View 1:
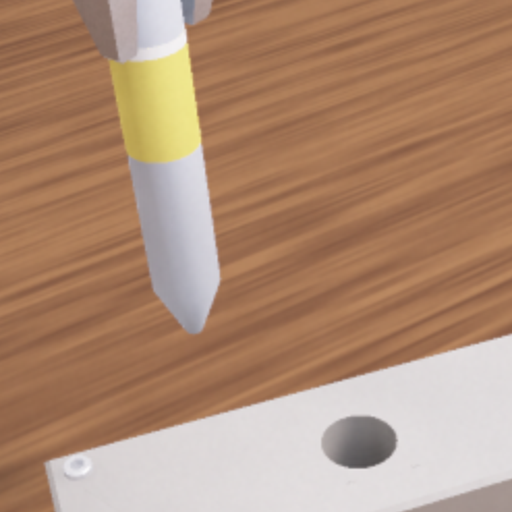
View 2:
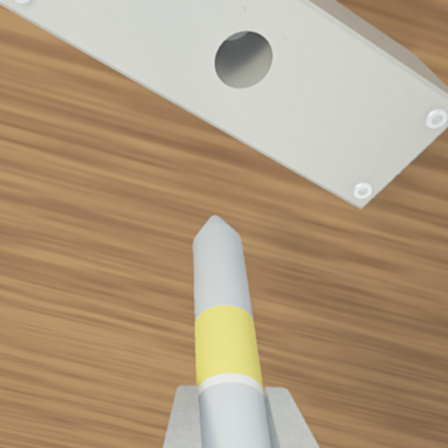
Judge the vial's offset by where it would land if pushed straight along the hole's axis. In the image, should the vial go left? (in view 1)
No
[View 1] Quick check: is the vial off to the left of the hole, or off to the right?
It's off to the left.
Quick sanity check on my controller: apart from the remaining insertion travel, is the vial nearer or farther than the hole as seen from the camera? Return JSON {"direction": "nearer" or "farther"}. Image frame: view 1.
{"direction": "farther"}
